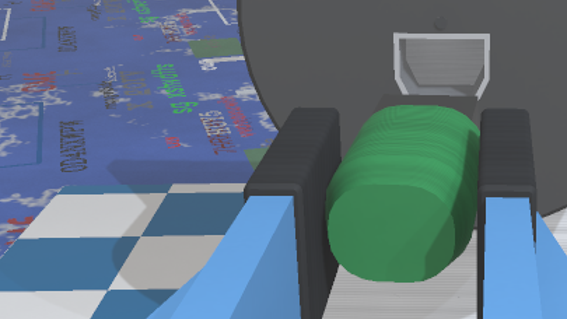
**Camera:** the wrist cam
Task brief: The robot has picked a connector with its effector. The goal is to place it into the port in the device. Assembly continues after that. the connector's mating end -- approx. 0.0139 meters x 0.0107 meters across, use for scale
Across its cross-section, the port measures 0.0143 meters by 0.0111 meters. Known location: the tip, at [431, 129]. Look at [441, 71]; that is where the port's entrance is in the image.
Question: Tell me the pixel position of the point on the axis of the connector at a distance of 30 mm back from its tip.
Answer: [402, 205]
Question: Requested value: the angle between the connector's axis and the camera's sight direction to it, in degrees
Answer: 19°
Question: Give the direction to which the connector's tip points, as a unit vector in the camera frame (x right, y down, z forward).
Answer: [0.09, -0.36, 0.93]
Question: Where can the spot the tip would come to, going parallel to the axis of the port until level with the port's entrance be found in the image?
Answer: [441, 83]
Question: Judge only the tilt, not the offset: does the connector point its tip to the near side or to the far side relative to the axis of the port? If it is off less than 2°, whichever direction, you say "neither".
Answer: neither
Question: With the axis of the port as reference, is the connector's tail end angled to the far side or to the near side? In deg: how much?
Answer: far side, 1°
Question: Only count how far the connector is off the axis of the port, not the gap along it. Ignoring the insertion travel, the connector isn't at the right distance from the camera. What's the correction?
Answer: Bring it closer to the camera.
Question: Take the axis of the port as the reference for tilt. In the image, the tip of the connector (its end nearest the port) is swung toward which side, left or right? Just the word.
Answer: right
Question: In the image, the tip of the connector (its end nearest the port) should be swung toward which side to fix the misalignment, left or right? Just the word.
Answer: left
